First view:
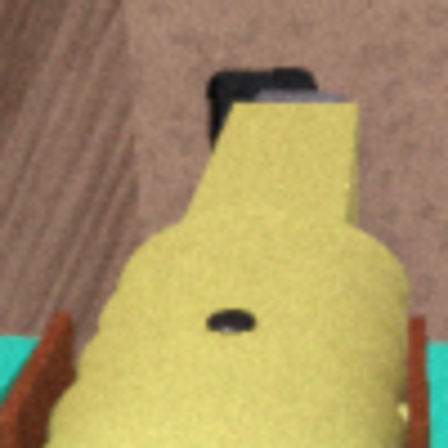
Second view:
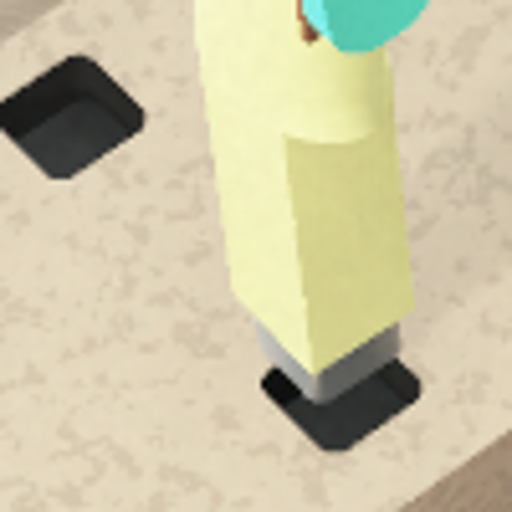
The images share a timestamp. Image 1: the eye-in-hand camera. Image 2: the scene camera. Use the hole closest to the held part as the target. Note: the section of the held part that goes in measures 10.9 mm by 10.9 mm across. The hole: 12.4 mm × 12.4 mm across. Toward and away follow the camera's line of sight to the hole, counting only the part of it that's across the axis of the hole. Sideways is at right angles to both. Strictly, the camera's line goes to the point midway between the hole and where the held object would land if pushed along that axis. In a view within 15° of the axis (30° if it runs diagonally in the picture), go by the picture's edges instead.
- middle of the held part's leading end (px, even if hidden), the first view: [301, 138]
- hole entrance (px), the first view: [263, 122]
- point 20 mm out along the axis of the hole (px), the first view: [239, 175]
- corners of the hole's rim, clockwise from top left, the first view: [205, 70], [316, 67], [321, 174], [211, 177]
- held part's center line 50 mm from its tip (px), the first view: [259, 315]
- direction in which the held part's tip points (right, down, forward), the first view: [0.03, -0.19, 0.98]
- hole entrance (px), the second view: [341, 385]
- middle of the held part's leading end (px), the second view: [329, 347]
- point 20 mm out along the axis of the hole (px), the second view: [328, 266]
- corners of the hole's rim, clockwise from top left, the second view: [252, 381], [351, 311], [431, 390], [332, 461]
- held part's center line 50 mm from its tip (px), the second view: [289, 25]
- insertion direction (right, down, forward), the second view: [0.04, 0.64, 0.77]
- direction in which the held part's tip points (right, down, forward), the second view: [0.05, 0.66, 0.75]
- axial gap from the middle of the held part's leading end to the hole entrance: 0.3 mm
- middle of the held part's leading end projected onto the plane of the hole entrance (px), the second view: [329, 348]
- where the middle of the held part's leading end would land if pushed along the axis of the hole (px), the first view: [301, 138]
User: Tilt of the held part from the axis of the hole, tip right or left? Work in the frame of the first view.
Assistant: left
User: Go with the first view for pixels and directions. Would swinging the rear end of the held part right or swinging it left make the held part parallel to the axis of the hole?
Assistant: left
